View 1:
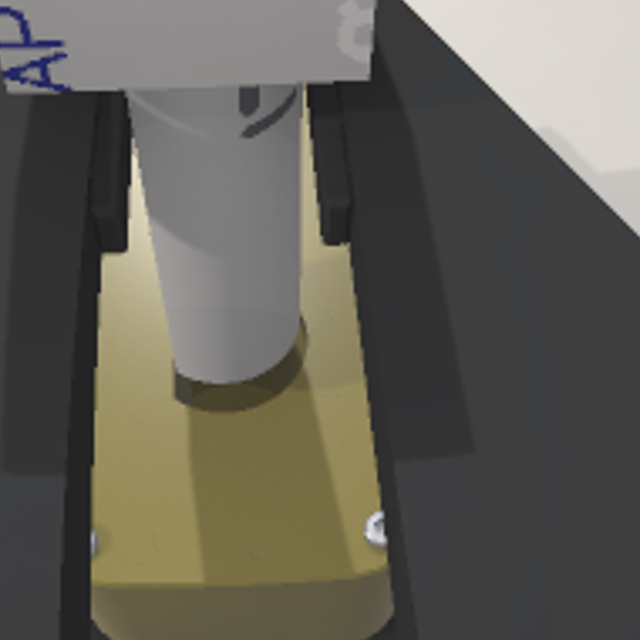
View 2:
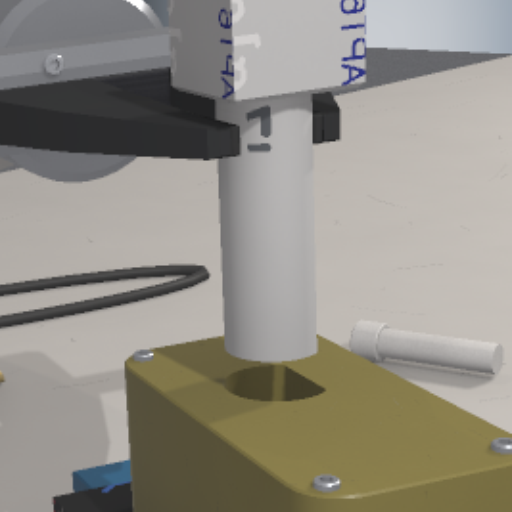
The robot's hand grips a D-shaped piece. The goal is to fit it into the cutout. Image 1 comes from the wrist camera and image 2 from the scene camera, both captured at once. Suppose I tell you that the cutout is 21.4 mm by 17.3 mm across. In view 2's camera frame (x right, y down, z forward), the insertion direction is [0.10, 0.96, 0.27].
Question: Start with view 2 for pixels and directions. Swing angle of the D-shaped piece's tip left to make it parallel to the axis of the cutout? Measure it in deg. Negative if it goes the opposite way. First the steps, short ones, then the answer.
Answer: Tip at [272, 346]
50 mm back along its center line: [265, 104]
If it were straight, that would be at [265, 104]
The difference has a component of 0.0 px left
At about 5.3 px/mm, that's 0.0 / 5.3 = 0.0 mm
Its upper end leans asin(0.0 / 50) = 0° that way
Final answer: 0
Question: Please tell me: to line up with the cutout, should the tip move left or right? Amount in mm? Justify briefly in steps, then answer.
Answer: Tip at [272, 346], cutout at [276, 382]
Gap along the axis ≈ 7.7 mm
Pushed straight in, it lands at [273, 381]
Its miss has a component of 2.4 px left
Scale that way ≈ 5.03 px/mm
Offset = 2.4 / 5.03 = 0.5 mm
Final answer: 0.5 mm right
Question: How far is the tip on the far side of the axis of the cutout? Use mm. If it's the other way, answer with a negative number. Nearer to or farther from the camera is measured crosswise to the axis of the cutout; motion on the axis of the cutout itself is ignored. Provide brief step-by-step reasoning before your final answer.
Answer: View 2: tip at [272, 346], cutout at [276, 382]
View 1: tip at [221, 314], cutout at [224, 339]
Let g be the gap along the axis, d the offset away from view 2's camera, and s the offset to the right in view 2
s ≈ -0.5 mm
In view 2 it looks 7.5 mm out along the axis: 0.94 g + 0.35 d = 7.5
In view 1 it looks 3.1 mm out along the axis: 0.5 g - 0.73 d + 0.46 s = 3.1
Solving: g = 7.7 mm, d = 0.7 mm
Final answer: 0.7
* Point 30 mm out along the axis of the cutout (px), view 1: [209, 198]
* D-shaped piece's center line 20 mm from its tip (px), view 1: [211, 218]
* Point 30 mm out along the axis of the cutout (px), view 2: [272, 242]
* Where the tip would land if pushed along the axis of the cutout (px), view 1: [225, 345]
